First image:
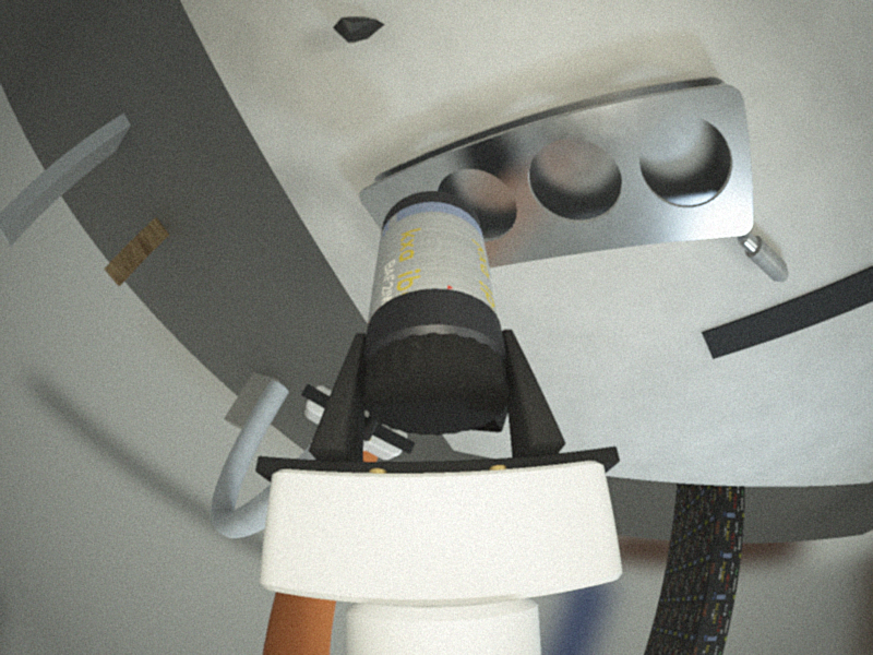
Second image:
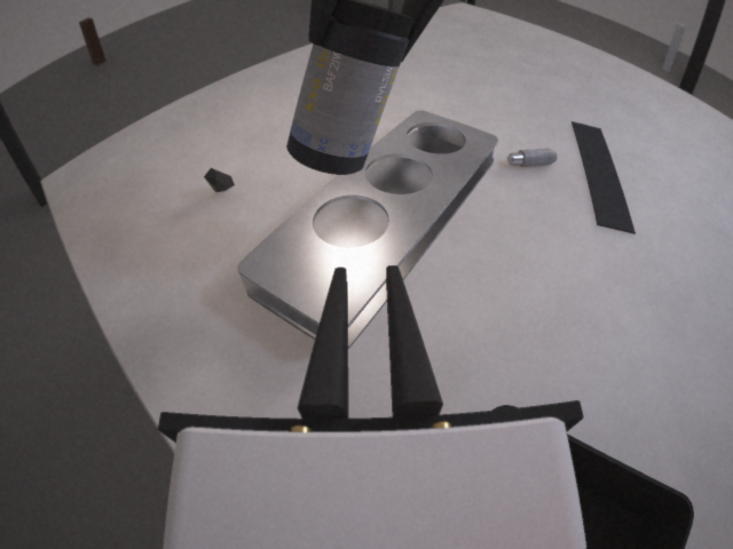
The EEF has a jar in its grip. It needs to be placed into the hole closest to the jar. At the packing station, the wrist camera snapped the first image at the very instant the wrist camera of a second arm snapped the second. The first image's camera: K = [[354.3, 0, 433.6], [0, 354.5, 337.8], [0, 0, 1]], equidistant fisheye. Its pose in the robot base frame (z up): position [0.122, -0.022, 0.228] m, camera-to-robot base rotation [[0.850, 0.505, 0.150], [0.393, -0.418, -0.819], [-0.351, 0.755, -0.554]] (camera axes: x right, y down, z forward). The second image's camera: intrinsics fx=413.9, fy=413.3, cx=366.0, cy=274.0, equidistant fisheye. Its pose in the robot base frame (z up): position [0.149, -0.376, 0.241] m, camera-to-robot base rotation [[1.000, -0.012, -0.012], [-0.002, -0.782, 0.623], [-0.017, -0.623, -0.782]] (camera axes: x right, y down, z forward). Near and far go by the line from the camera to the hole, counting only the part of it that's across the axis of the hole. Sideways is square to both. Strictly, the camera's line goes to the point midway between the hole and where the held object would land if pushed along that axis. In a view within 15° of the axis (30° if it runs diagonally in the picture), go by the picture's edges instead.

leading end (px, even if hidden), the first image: (431, 232)
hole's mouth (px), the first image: (474, 207)
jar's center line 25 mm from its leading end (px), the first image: (432, 261)
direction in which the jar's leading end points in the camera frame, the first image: [-0.02, -0.78, 0.63]
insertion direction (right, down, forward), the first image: [0.35, -0.76, 0.55]
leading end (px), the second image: (325, 156)
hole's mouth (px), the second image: (350, 219)
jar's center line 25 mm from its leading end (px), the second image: (335, 122)
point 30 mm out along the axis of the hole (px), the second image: (348, 188)
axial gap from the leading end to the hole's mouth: 52.4 mm
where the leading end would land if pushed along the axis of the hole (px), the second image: (331, 213)
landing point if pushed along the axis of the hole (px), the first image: (460, 188)

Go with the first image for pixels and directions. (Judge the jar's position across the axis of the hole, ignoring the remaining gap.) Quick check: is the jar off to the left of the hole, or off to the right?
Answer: It's off to the left.

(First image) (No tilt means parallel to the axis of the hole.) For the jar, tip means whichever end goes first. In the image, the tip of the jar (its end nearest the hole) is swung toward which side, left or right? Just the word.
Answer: left

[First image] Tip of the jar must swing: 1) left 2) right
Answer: 2

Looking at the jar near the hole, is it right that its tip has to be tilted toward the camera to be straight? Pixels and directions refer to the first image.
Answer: Yes

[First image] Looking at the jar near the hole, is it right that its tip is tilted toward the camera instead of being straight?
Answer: No

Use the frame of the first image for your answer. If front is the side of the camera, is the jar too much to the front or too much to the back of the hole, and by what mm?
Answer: Too much to the front, 7.3 mm.

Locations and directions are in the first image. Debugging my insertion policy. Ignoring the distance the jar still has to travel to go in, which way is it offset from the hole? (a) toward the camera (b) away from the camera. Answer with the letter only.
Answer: a
